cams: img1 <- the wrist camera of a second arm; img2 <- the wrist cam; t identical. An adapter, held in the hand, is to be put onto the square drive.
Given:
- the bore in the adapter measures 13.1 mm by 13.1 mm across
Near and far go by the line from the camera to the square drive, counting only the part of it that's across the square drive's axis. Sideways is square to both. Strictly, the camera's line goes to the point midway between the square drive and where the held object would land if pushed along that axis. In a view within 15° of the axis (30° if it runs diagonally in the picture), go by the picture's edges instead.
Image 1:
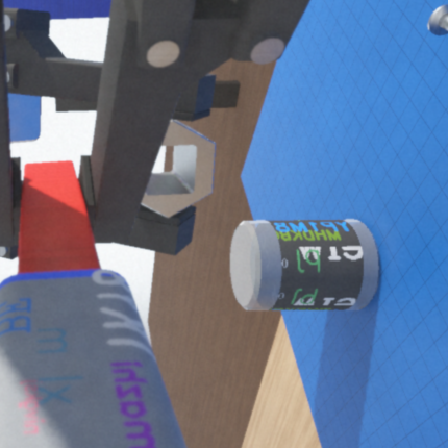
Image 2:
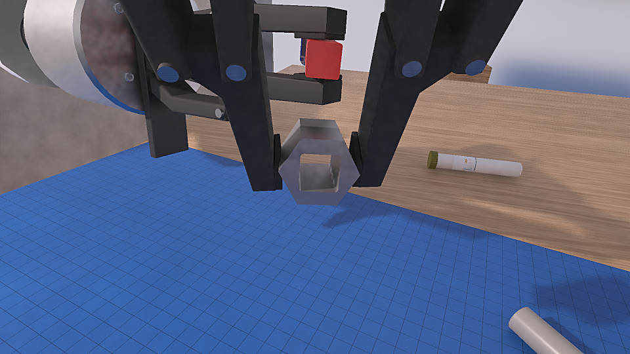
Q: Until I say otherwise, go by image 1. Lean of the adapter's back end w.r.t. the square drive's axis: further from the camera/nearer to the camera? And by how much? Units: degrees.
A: further, 2°
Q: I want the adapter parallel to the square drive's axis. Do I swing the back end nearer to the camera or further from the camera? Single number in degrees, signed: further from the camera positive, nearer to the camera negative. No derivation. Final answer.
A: -2
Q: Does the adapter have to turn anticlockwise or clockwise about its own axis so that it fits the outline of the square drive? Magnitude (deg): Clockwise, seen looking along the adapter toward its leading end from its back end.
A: clockwise, 1°
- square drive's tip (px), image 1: x=49, y=185
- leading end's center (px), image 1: x=170, y=170
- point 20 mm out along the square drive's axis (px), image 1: x=48, y=165
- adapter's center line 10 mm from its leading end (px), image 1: x=162, y=162
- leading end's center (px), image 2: x=315, y=147
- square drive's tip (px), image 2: x=323, y=60
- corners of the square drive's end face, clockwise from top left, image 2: x=307, y=40, x=343, y=43, x=339, y=80, x=305, y=77
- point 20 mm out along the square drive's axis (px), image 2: x=326, y=66
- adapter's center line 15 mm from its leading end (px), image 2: x=317, y=162
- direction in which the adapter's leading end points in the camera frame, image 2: [-0.06, -0.41, 0.91]
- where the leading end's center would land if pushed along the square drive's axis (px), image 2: x=314, y=143
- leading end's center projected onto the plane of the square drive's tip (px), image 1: x=174, y=175
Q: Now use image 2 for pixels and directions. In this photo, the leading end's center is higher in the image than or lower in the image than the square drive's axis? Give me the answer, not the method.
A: lower
